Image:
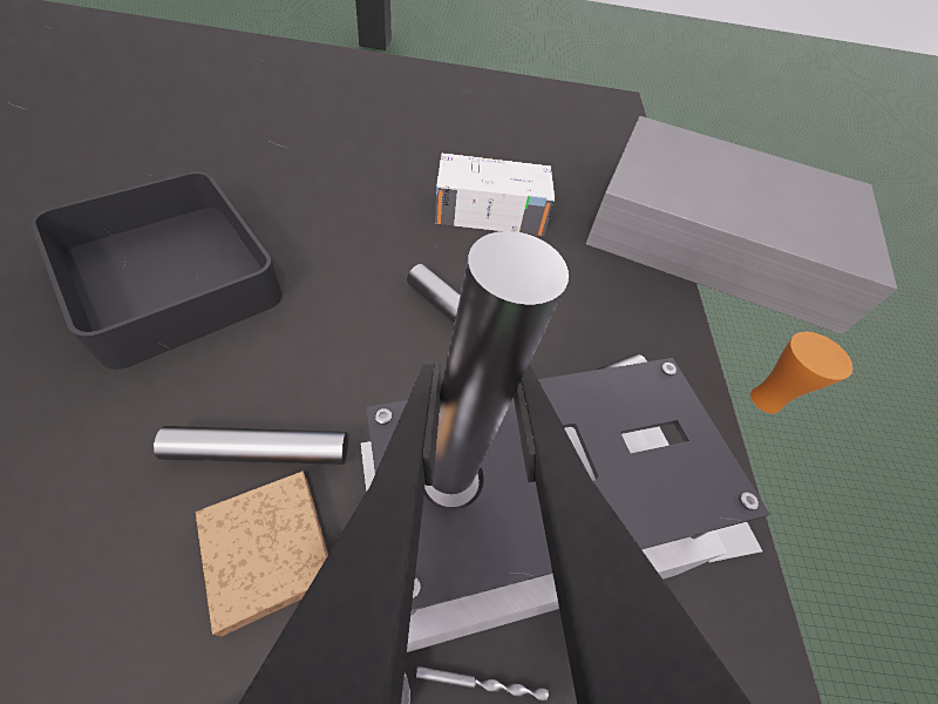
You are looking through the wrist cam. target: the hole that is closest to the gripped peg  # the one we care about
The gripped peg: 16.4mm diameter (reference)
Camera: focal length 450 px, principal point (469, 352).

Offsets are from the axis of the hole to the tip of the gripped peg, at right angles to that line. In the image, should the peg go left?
No
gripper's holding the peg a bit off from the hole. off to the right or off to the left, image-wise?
to the left
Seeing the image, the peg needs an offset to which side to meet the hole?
The right
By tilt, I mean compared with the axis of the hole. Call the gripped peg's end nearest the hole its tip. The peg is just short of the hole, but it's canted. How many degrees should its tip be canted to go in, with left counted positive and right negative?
-3.4°
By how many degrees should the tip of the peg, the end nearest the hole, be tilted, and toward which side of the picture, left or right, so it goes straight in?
3.4° to the right
